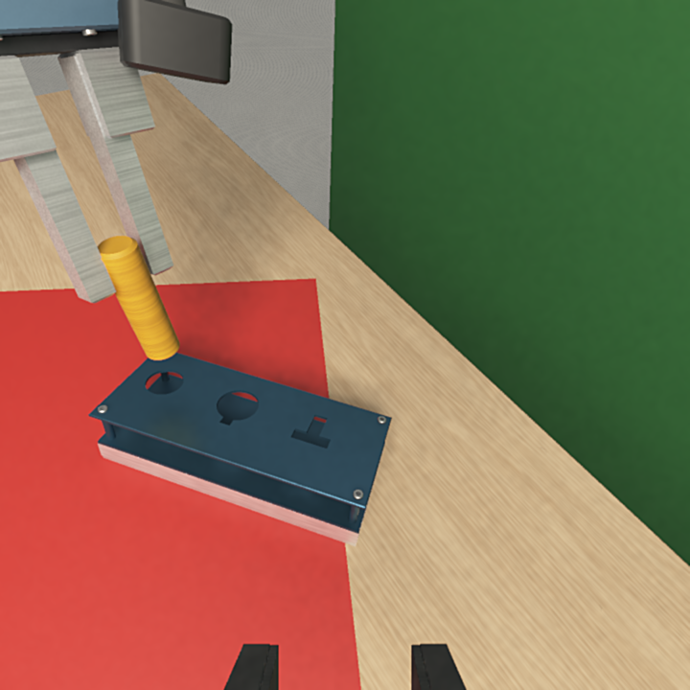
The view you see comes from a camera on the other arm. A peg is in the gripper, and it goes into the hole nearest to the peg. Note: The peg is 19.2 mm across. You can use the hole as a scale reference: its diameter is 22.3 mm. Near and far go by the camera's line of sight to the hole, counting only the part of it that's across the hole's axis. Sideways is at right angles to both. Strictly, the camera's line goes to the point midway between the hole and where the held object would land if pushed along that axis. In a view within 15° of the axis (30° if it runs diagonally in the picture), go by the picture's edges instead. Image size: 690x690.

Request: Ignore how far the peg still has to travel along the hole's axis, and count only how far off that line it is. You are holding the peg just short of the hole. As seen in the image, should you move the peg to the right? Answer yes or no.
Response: No

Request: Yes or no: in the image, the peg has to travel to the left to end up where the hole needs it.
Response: Yes

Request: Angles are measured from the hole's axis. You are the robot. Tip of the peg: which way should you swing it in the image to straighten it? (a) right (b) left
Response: b

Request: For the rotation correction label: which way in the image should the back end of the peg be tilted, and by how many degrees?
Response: Right, 11°

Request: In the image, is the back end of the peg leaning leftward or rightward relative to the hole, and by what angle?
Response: Leftward, 11°

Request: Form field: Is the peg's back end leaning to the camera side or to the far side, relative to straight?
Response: The back end leans 3° to the camera side.

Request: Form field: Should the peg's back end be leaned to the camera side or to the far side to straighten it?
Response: The back end should be leaned 3° to the far side.

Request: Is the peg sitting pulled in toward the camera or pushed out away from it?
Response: Pulled in toward the camera, 3.3 mm.
